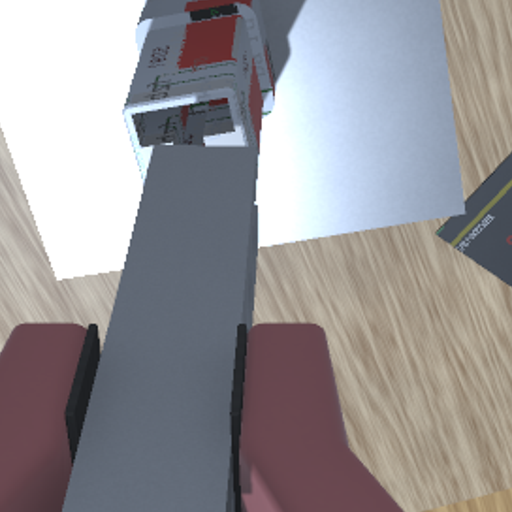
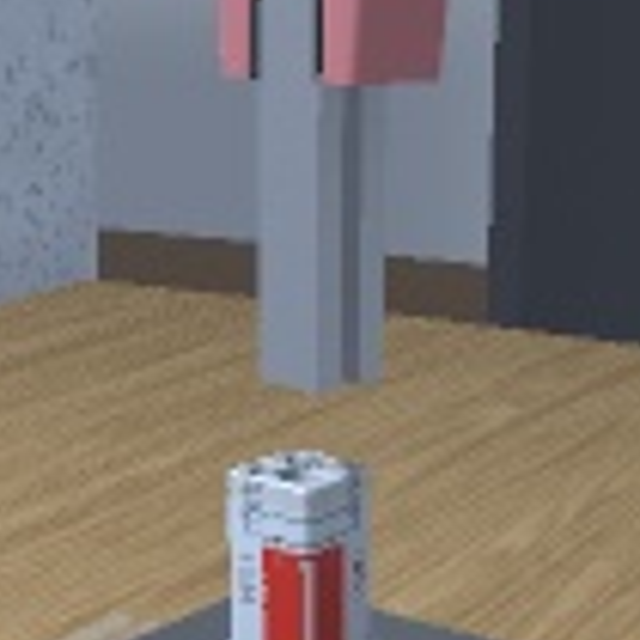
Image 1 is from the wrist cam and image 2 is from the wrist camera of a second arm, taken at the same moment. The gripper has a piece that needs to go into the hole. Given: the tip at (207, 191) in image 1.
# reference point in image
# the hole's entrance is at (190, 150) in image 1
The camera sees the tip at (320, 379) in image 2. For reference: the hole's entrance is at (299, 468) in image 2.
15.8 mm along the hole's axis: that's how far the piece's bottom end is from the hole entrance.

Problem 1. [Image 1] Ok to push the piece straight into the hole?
No. Roll the piece 11° anticlockwise, as seen from its rear end. Move the piece 3 mm to the left and 2 mm further from the camera. Then guide it straight in.
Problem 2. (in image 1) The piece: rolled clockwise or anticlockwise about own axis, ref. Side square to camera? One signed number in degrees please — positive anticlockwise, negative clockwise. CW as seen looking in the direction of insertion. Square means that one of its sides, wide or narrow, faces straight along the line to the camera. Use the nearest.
10
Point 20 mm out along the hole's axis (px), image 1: (178, 213)
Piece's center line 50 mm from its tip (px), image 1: (174, 410)
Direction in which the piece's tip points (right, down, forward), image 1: [0.00, -0.57, 0.82]
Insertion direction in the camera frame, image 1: [0.00, -0.57, 0.82]
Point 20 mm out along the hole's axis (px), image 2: (299, 351)
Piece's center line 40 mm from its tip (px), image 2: (322, 136)
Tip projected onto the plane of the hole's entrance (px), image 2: (319, 471)
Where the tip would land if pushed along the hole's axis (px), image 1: (214, 143)
